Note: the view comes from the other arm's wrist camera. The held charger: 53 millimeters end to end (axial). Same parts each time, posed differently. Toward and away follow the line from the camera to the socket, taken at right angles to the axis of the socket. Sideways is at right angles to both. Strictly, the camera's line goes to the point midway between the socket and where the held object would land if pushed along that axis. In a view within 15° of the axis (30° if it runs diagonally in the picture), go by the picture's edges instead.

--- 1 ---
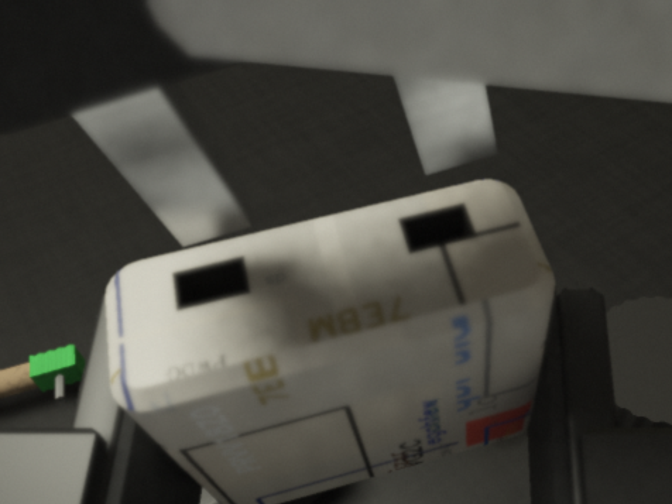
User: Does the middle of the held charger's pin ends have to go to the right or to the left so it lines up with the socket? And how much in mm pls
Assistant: 2.5 mm left
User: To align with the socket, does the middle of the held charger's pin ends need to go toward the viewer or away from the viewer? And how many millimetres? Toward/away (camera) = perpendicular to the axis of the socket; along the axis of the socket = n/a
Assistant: 1.2 mm toward
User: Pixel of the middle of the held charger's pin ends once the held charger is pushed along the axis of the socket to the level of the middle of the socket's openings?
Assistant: x=349, y=238
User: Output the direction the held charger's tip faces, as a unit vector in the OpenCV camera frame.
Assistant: [0.19, 0.49, 0.85]

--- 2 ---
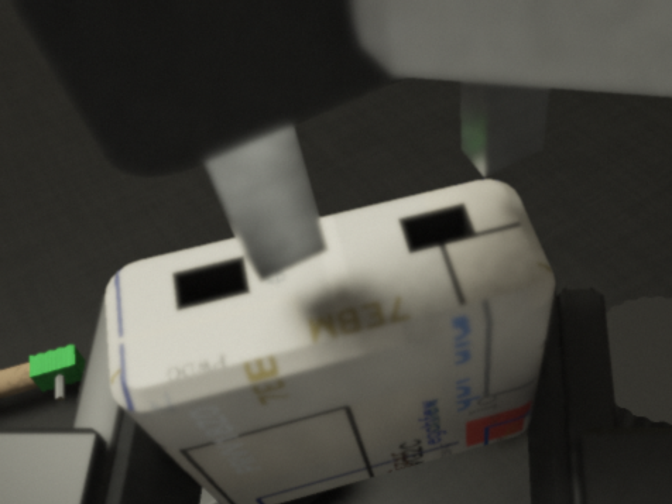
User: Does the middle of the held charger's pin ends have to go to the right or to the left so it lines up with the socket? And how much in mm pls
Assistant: 7.5 mm left
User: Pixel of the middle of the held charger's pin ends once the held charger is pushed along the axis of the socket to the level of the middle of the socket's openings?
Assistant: x=403, y=239
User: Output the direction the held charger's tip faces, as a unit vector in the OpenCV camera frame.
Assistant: [0.02, 0.50, 0.87]

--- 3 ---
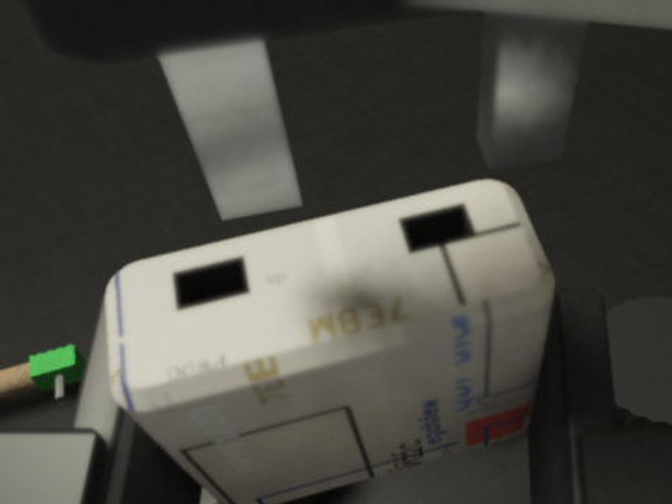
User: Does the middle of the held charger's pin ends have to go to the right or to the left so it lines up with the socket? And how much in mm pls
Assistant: 7.3 mm left
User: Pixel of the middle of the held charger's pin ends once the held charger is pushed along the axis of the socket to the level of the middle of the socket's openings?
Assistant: x=402, y=247
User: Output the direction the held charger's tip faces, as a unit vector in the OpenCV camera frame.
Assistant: [-0.01, 0.52, 0.85]

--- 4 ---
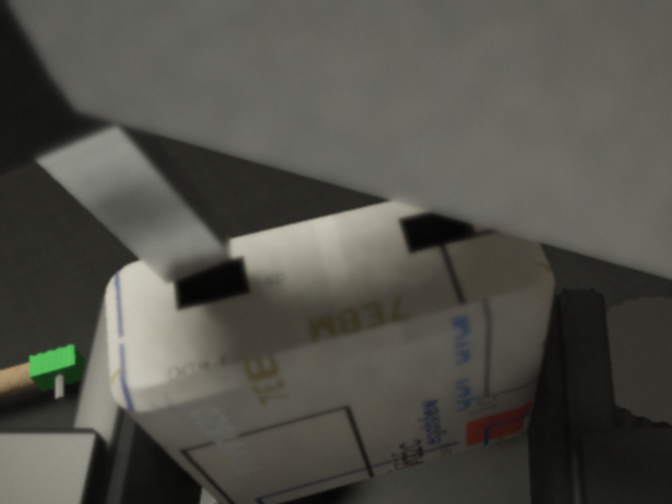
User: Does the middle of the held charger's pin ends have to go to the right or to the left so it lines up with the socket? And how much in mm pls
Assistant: 0.0 mm
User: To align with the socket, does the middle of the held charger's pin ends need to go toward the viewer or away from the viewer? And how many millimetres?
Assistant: 0.0 mm
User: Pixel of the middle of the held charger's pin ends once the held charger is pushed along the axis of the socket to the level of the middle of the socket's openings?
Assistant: x=326, y=254
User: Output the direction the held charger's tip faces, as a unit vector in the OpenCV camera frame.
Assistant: [0.26, 0.50, 0.82]

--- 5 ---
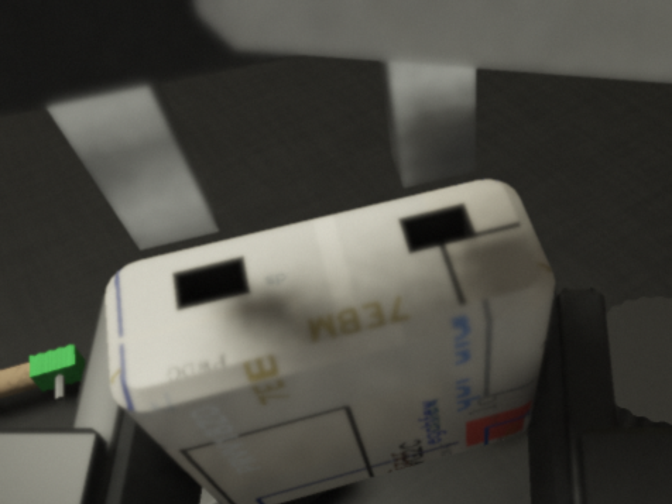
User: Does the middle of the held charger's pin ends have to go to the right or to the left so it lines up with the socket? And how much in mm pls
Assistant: 0.0 mm
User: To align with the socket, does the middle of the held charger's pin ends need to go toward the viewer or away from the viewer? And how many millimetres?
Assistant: 0.0 mm
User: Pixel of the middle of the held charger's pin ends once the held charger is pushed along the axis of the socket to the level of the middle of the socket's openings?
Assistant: x=326, y=254
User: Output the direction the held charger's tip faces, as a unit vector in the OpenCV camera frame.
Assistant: [0.02, 0.50, 0.87]

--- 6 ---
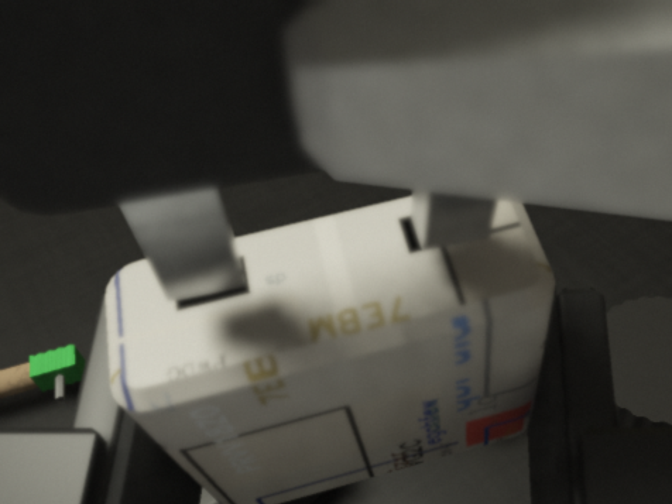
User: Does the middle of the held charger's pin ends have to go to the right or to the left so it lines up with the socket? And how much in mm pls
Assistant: 0.5 mm left
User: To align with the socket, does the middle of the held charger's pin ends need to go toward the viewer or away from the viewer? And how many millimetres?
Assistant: 2.9 mm away
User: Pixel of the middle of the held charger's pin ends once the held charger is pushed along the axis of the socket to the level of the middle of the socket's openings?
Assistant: x=338, y=277
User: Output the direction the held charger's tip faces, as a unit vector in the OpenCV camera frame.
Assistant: [-0.10, 0.46, 0.88]

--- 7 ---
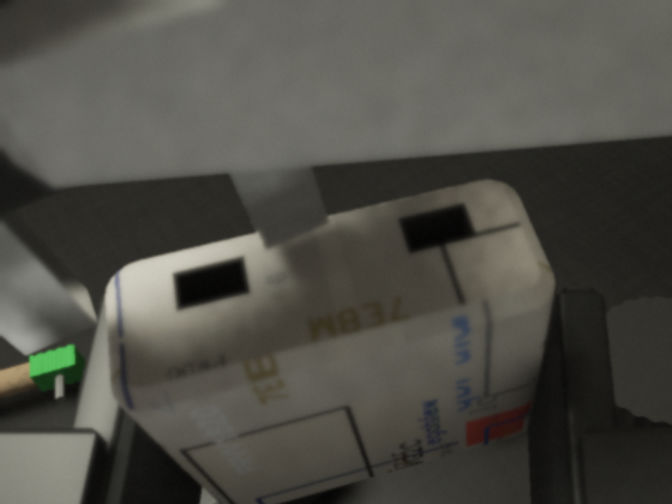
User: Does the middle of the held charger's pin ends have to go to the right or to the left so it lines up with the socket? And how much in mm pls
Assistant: 12.9 mm right
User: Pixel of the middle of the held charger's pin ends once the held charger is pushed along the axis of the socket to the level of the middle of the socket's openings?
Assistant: x=187, y=286
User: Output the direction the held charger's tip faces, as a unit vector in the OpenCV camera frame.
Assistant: [0.06, 0.50, 0.87]

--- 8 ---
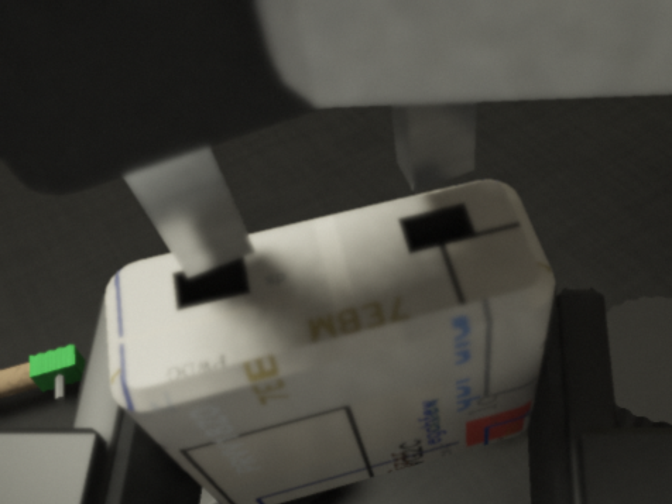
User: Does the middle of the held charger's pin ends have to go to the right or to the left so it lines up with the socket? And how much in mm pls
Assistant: 1.5 mm left
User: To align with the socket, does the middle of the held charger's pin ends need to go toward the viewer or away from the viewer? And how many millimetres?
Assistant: 3.0 mm toward
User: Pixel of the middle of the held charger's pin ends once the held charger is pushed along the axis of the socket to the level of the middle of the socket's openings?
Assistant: x=334, y=227
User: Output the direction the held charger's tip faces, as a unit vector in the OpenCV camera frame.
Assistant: [0.01, 0.45, 0.89]
